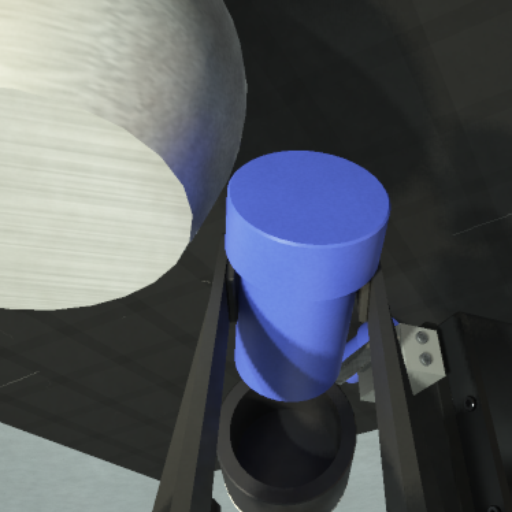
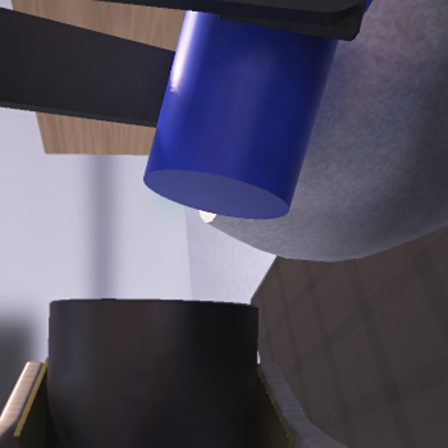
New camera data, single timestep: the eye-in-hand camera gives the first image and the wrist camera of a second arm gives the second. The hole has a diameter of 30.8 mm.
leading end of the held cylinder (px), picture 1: (288, 356)
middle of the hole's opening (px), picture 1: (285, 428)
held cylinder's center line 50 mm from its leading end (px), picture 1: (308, 203)
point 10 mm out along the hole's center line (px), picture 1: (285, 414)
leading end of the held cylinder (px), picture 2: (213, 197)
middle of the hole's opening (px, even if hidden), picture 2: (152, 304)
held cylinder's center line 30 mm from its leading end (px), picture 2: (257, 37)
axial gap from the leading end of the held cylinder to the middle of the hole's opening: 21 mm
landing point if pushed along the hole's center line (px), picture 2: (211, 305)
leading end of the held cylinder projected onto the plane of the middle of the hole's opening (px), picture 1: (288, 389)

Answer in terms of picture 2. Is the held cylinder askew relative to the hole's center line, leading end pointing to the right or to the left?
left

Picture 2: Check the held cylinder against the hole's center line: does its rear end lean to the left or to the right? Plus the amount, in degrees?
right, 14.2°

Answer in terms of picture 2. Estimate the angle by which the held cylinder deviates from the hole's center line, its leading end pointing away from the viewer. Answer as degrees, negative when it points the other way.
4.5

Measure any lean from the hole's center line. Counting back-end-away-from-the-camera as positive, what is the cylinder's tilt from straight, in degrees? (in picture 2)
-4.5 degrees

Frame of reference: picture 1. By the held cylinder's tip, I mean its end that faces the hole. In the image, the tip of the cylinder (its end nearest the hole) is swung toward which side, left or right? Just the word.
left

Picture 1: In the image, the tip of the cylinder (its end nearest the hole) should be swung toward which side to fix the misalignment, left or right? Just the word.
right
